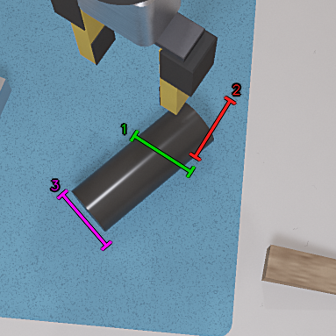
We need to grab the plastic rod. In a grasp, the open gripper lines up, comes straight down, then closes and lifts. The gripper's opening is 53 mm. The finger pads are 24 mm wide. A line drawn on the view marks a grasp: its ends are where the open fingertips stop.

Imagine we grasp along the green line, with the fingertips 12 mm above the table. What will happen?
It's held firmly, and lifts cleanly.
